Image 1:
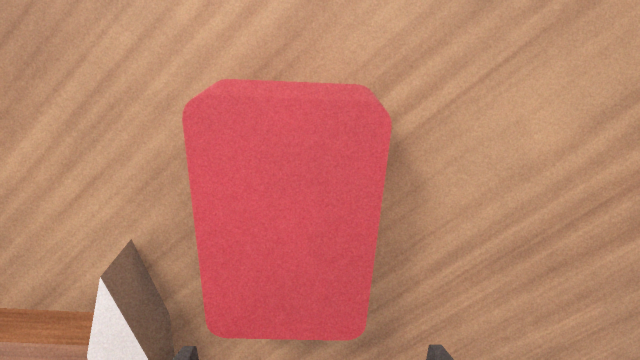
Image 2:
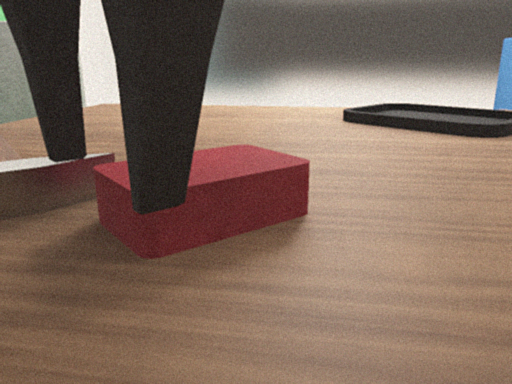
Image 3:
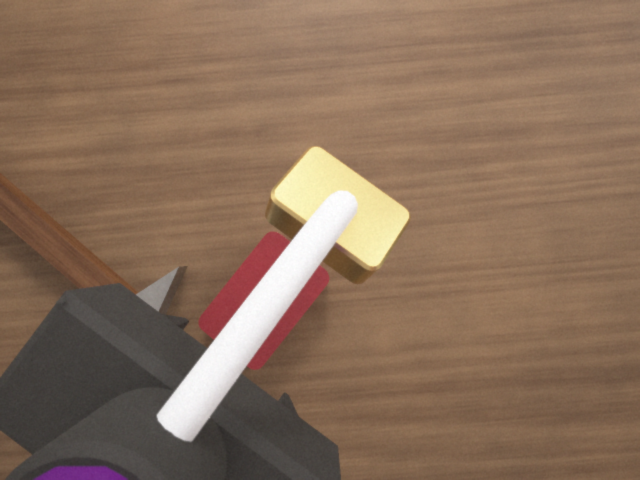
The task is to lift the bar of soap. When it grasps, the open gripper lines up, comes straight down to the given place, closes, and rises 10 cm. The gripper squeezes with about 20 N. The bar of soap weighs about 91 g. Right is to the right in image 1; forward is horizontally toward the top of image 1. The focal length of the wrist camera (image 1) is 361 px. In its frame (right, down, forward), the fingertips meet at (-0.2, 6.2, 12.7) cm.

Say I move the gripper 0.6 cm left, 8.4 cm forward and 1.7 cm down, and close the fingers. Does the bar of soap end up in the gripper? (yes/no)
yes

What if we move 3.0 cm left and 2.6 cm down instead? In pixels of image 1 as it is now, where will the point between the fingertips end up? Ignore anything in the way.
(240, 304)
